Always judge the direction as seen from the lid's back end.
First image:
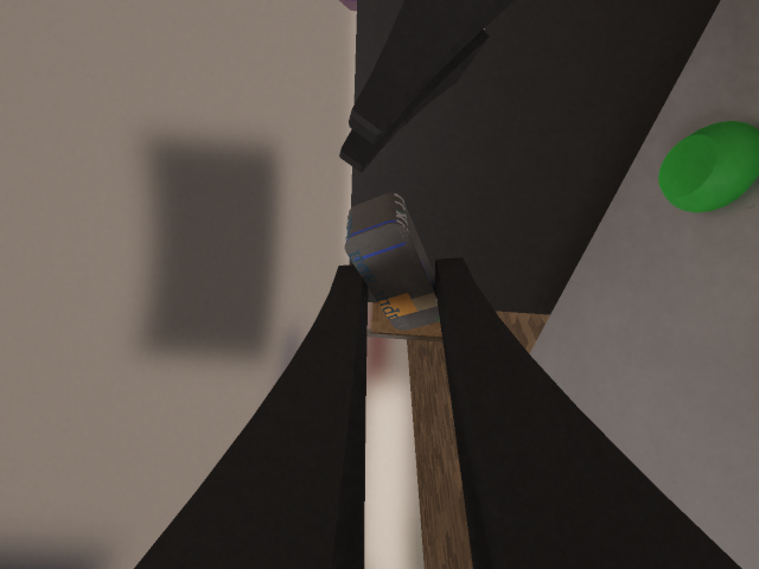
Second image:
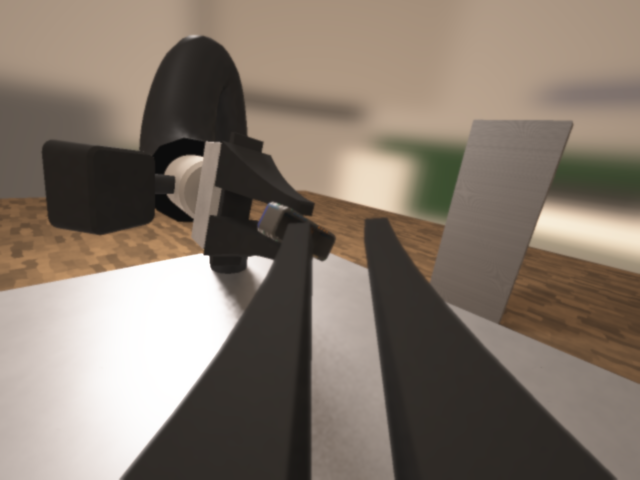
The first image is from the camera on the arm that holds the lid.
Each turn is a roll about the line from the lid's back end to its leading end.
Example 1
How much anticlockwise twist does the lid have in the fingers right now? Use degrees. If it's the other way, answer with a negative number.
18
